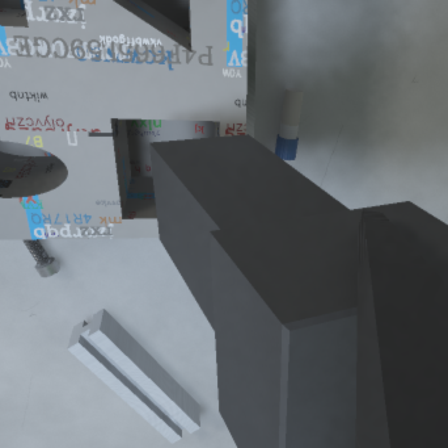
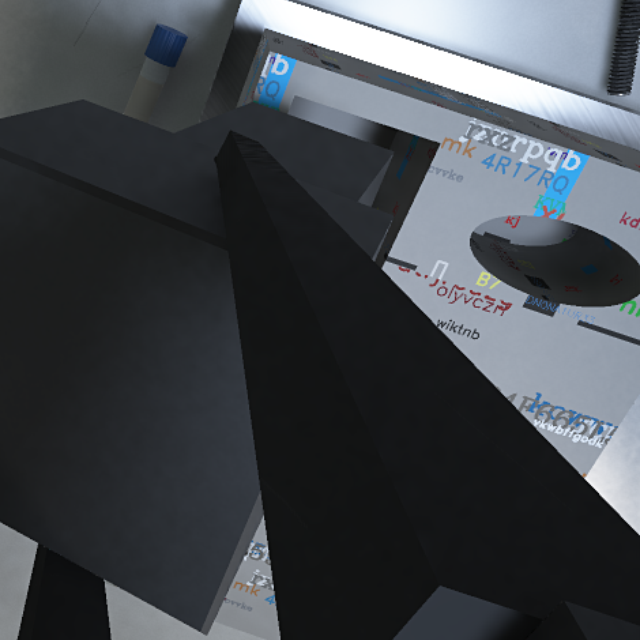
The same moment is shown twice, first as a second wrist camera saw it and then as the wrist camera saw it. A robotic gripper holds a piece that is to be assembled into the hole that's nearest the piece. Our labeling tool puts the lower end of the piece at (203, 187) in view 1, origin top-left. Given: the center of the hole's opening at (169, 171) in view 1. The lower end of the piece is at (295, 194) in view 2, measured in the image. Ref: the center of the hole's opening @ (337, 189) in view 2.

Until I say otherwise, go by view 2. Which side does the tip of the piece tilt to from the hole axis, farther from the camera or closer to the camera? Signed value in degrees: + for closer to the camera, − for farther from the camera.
-9

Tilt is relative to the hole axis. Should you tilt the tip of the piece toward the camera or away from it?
toward

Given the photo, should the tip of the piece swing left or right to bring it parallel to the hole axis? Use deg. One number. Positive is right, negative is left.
-13

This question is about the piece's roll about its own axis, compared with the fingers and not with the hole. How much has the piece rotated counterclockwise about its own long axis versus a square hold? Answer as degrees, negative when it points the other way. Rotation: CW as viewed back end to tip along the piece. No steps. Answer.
9

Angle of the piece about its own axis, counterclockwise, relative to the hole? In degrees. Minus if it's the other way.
1

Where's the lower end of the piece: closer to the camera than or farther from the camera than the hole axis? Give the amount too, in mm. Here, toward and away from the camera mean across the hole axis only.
7.7 mm closer

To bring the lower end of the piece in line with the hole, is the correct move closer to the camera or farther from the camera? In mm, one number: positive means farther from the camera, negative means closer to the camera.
7.7
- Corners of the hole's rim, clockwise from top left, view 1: (110, 118), (219, 121), (220, 218), (122, 219)
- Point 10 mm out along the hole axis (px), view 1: (168, 180)
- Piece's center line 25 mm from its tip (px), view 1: (223, 210)
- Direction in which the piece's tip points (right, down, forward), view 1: [-0.44, -0.51, 0.74]
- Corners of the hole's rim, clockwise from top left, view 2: (294, 95), (440, 143), (377, 277), (241, 231)
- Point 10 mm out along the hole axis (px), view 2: (341, 198)
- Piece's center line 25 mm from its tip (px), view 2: (274, 214)
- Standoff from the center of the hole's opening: 19.7 mm
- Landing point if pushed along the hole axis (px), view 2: (292, 175)
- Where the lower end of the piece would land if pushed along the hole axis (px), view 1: (201, 170)

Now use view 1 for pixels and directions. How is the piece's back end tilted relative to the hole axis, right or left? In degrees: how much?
16° right
